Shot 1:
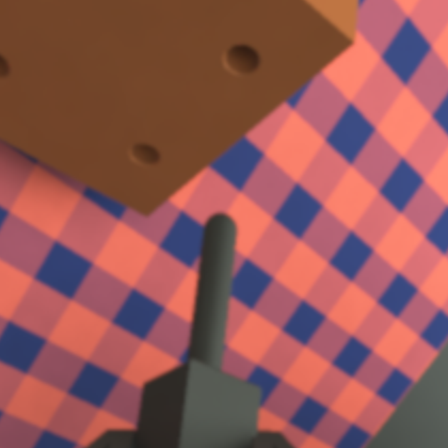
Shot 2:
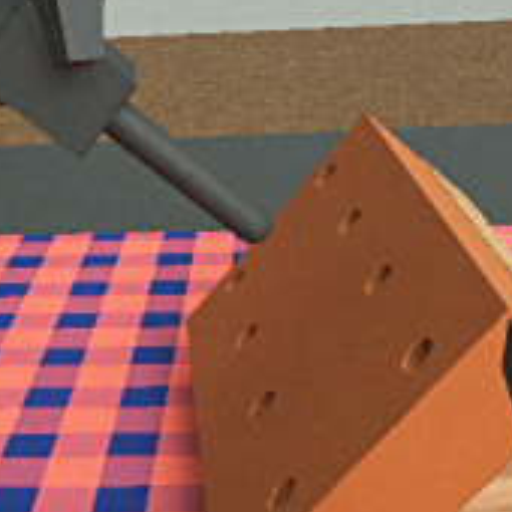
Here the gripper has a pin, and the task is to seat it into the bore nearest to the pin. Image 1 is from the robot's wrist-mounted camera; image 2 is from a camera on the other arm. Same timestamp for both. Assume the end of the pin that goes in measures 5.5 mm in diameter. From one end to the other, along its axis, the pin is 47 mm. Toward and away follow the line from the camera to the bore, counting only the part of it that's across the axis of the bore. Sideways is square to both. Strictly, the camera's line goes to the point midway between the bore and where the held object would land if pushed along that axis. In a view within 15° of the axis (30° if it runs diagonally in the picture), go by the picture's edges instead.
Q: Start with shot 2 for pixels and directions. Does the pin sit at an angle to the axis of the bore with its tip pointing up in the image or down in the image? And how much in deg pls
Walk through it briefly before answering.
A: Tip at [267, 236]
30 mm back along its center line: [102, 106]
If it were straight, that would be at [102, 106]
The difference has a component of 0.2 px down in the image
At about 7.38 px/mm, that's 0.2 / 7.38 = 0.0 mm
Its rear end leans asin(0.0 / 30) = 0° that way
=> 0°
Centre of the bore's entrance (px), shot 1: [242, 60]
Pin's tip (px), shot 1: [222, 216]
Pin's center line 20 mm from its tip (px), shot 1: [208, 329]
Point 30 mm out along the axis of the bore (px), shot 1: [223, 212]
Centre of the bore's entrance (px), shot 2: [417, 353]
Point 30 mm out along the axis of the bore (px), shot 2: [271, 238]
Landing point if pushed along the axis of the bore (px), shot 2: [417, 354]
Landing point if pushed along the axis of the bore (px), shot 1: [241, 60]
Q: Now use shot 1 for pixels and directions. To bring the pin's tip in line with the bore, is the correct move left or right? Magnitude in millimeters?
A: 0.1 mm right
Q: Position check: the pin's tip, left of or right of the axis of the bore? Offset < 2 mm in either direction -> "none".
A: none
